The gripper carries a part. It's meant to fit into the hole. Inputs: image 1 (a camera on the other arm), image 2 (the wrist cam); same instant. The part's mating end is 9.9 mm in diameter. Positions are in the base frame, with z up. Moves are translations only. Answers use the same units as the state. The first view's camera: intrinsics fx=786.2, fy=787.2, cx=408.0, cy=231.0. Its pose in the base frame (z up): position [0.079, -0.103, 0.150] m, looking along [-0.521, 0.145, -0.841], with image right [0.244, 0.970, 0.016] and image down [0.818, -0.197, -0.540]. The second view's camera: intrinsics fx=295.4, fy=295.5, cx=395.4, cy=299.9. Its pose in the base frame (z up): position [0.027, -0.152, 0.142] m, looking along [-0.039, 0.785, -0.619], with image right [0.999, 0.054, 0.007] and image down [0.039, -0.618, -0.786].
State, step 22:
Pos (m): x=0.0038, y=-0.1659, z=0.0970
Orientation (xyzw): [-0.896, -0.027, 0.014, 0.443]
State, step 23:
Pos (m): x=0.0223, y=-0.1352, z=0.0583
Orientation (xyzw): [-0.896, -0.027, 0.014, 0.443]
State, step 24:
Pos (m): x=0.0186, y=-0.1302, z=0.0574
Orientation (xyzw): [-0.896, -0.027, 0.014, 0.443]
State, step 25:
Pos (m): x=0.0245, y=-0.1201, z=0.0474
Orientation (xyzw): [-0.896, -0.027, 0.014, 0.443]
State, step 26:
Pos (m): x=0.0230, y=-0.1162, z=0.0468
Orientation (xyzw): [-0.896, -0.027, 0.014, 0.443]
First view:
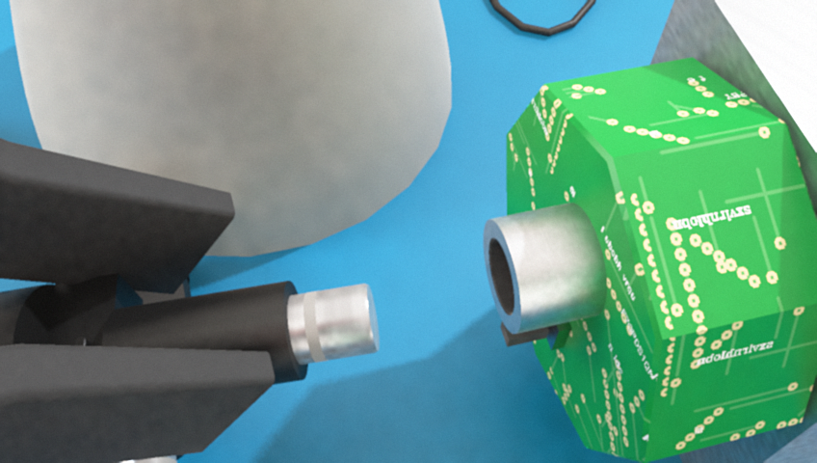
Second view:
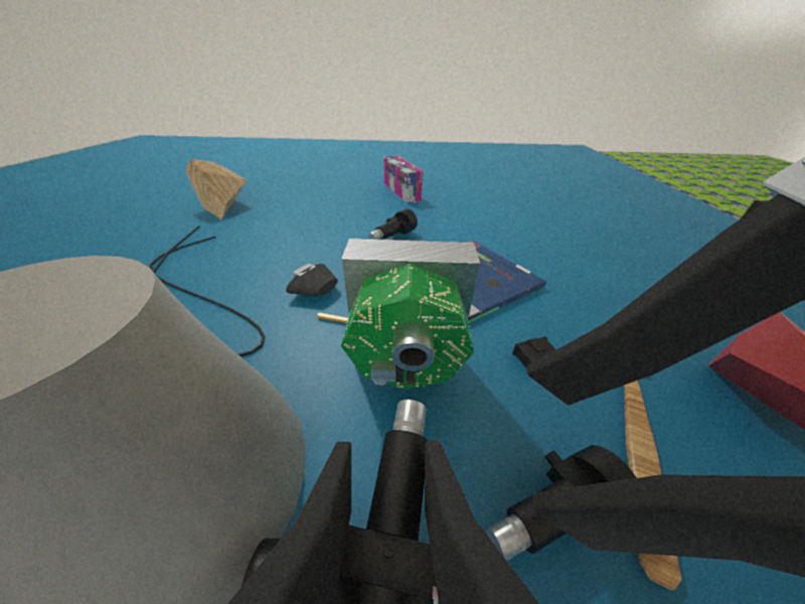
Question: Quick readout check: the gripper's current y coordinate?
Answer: -0.1162
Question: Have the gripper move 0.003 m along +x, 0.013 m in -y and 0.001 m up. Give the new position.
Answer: x=0.0260, y=-0.1292, z=0.0478
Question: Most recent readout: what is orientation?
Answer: [-0.896, -0.027, 0.014, 0.443]
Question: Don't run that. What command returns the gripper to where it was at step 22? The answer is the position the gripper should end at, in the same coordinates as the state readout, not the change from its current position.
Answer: x=0.0038, y=-0.1659, z=0.0970
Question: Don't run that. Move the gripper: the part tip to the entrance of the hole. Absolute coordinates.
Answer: x=0.0230, y=-0.0978, z=0.0509
